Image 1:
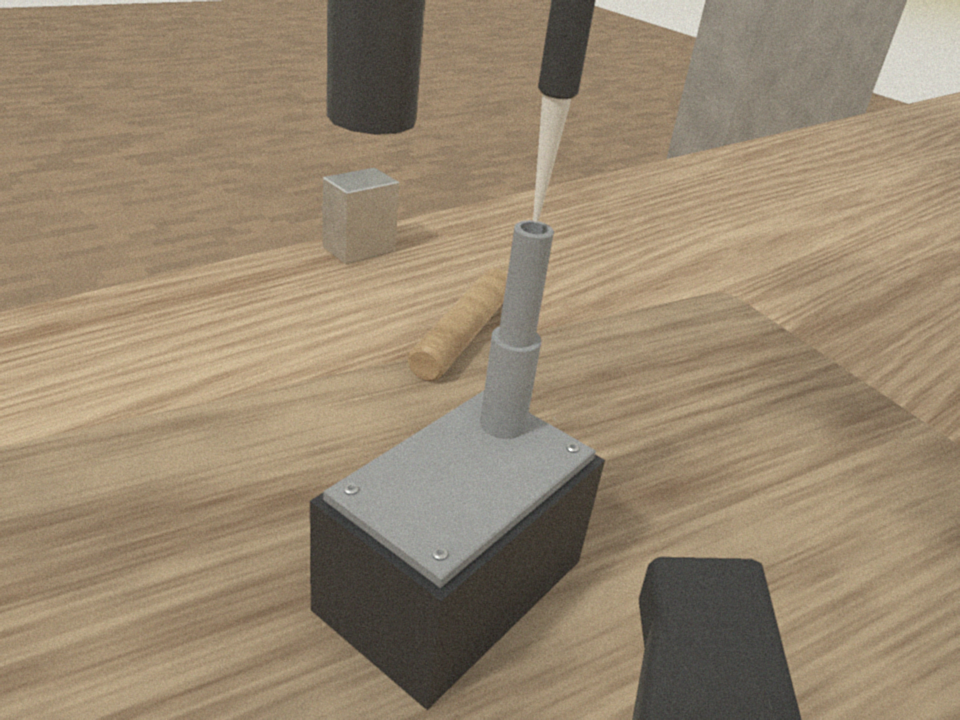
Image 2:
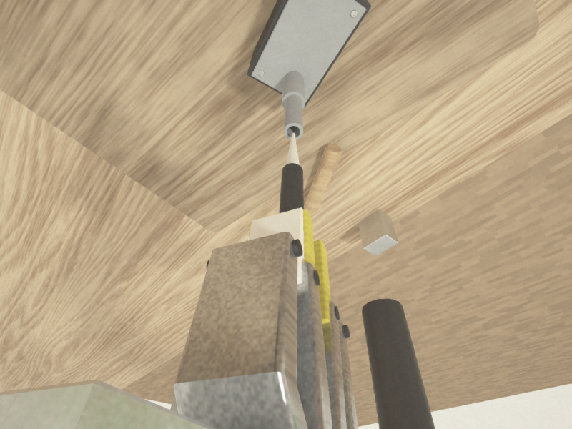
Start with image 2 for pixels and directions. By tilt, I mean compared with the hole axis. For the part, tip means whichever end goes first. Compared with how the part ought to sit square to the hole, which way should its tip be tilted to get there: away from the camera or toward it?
Toward it
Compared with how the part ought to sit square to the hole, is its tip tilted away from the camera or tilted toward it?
Away from the camera
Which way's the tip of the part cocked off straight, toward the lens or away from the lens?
Away
